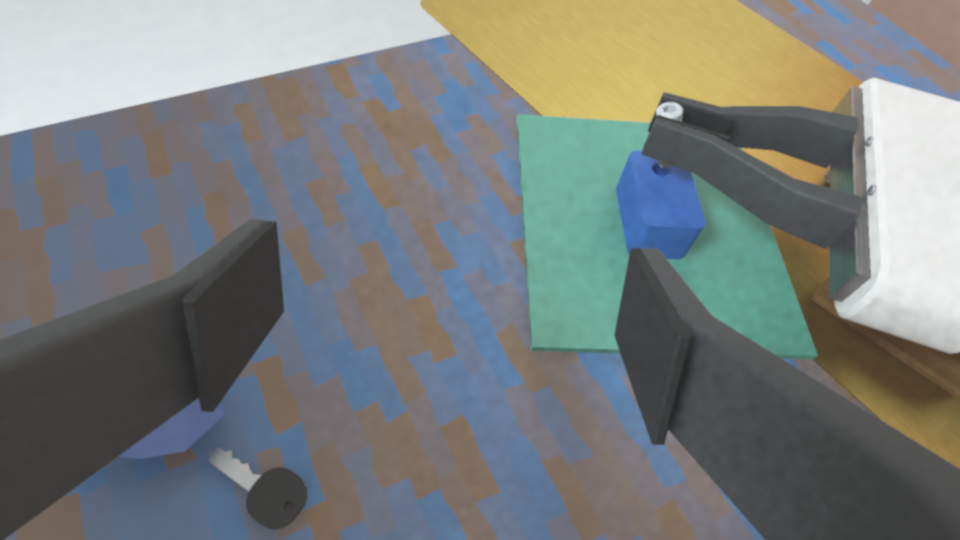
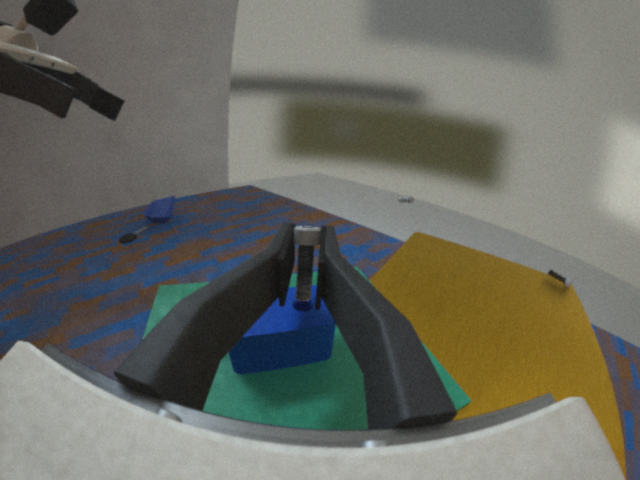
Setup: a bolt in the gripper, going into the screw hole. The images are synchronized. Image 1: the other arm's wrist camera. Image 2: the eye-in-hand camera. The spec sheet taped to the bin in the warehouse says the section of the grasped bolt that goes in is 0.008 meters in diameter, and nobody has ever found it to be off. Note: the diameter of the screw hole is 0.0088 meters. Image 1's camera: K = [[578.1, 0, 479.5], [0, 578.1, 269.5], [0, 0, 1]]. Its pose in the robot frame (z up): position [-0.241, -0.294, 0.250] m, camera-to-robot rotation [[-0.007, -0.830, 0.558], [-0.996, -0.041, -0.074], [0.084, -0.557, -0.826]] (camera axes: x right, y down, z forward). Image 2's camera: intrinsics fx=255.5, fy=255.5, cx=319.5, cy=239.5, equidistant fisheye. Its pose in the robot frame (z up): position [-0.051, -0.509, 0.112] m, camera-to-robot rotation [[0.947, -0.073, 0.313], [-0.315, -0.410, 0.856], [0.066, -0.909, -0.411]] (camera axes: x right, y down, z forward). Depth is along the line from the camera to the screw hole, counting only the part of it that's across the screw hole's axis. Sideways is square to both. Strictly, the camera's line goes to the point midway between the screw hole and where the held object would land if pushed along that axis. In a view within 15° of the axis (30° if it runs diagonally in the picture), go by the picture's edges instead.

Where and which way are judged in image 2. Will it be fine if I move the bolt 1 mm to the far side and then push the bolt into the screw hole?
Not yet. Tilt the bolt's back end 16 degrees to the near side, pivoting on its tip. Then make that move, and push it straight in.
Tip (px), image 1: (665, 163)
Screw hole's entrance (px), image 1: (661, 169)
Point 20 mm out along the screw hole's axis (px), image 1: (674, 141)
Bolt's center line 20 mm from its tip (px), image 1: (667, 132)
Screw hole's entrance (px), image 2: (302, 304)
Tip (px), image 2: (303, 298)
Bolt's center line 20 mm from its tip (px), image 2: (305, 258)
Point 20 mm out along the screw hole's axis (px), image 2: (304, 270)
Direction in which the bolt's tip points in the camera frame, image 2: [-0.07, 0.99, 0.14]
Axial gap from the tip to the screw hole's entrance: 5 mm
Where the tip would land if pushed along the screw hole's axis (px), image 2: (302, 305)
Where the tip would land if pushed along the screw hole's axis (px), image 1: (662, 169)
